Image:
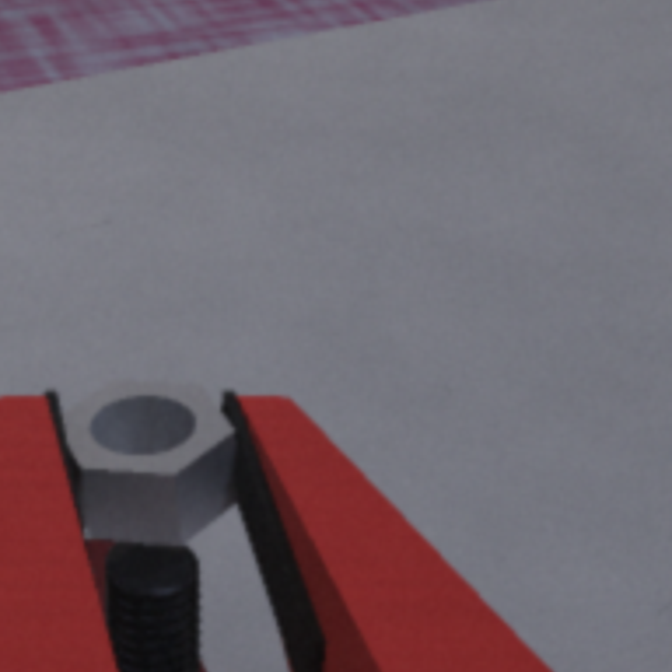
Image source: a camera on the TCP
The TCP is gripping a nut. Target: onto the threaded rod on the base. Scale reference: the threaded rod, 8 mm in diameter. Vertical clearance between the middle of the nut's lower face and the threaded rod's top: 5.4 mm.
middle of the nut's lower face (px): [150, 496]
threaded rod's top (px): [151, 560]
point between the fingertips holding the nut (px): [137, 418]
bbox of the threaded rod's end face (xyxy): [105, 531, 198, 591]
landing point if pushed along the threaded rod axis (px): [151, 551]
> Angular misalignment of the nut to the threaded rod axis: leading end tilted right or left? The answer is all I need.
right
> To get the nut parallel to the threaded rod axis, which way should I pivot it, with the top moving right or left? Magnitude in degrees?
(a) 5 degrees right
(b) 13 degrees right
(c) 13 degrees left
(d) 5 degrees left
a
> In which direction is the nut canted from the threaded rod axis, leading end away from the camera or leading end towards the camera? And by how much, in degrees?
1 degree towards
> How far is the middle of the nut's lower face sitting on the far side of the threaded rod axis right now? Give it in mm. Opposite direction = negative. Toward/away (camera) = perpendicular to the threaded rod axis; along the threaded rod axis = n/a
1.2
